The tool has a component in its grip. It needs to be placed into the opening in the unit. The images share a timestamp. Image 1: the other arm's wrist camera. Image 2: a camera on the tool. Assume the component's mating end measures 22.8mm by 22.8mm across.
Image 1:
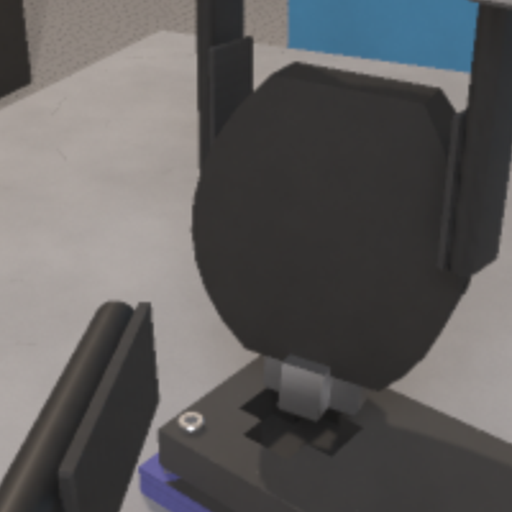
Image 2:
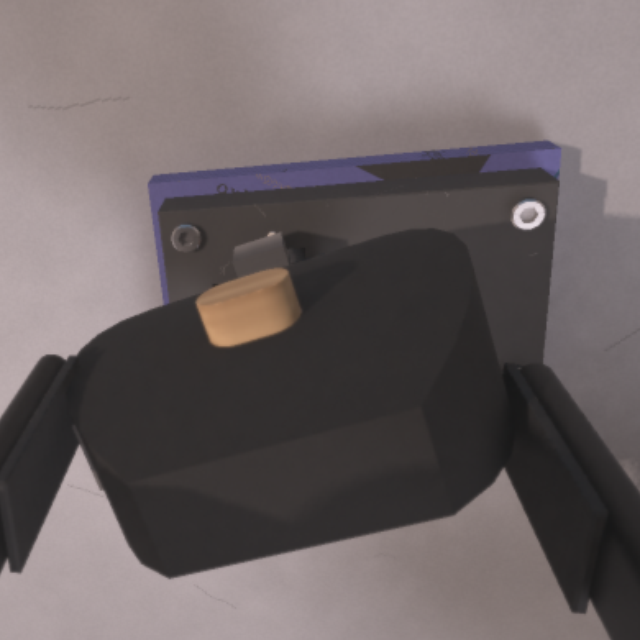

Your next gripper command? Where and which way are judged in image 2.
Swing the component's back end 5.5 deg to the far side, pivoting on its leading end. Twist it 14.4 deg clockwise, as seen from its back end. Move the component 5.8 mm to the far side. Then slide it straight in.

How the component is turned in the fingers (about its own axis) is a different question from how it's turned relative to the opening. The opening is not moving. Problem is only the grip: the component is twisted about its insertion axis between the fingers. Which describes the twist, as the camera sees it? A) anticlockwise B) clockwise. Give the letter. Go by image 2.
A

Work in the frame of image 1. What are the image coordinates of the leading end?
[315, 391]

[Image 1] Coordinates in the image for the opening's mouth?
[300, 417]

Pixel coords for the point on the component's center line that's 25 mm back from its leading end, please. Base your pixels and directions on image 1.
[328, 296]

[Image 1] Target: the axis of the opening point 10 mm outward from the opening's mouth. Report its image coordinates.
[301, 382]

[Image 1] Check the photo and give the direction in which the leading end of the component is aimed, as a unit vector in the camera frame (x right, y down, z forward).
[-0.06, 0.90, 0.42]

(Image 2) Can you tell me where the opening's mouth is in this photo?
[277, 308]

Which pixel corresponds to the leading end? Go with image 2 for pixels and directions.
[275, 290]

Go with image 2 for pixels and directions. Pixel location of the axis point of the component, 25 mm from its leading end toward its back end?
[278, 334]

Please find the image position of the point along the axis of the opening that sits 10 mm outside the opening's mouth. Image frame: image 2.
[277, 329]

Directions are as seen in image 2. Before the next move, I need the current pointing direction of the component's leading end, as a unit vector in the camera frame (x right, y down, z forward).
[0.14, -0.31, 0.94]

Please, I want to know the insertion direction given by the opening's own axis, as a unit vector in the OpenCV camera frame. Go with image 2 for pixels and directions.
[0.15, -0.40, 0.90]

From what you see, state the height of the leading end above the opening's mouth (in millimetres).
4.1

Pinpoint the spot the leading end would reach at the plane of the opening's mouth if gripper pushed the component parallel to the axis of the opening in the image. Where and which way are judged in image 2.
[276, 283]

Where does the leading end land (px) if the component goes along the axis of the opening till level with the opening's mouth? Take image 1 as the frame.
[315, 405]

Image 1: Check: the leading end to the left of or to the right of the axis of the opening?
right
